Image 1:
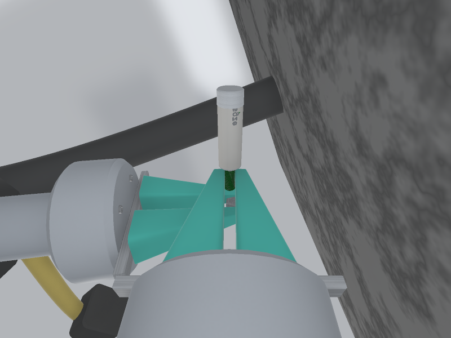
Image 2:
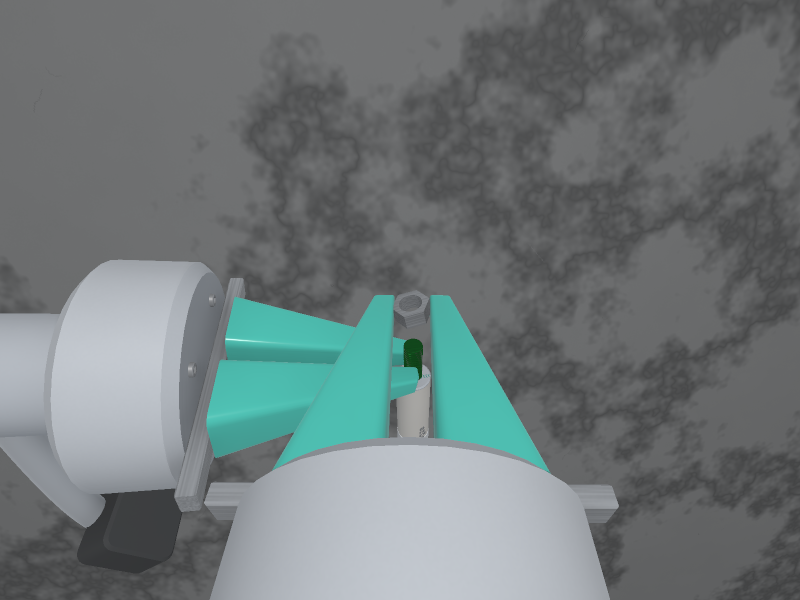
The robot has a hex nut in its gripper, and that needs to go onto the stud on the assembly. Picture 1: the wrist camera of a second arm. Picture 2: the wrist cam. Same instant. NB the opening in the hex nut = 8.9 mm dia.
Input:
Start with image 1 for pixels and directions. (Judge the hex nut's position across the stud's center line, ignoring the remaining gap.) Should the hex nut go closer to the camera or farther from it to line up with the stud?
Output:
Closer
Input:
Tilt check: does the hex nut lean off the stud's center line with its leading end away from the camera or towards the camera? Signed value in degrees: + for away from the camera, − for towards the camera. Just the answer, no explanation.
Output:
10
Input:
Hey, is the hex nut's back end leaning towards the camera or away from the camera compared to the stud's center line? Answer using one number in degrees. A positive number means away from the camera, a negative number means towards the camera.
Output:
-10
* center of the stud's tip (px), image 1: x=229, y=187
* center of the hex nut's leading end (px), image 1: x=234, y=200
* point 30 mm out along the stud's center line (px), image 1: x=229, y=218
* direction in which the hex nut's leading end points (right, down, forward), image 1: [-0.01, -0.92, -0.38]
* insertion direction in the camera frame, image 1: [0.01, -0.84, -0.54]
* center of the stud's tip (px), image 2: x=413, y=345
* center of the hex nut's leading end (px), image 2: x=413, y=315
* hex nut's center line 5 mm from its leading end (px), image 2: x=411, y=306
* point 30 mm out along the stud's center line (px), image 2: x=413, y=288
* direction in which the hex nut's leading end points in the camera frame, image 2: [0.18, 0.72, 0.67]
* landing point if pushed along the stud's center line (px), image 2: x=413, y=338
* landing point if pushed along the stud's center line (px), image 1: x=234, y=187
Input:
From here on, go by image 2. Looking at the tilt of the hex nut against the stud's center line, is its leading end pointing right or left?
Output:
right
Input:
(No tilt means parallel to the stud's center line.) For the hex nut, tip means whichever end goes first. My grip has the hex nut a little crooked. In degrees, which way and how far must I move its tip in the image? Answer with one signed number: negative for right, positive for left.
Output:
10°
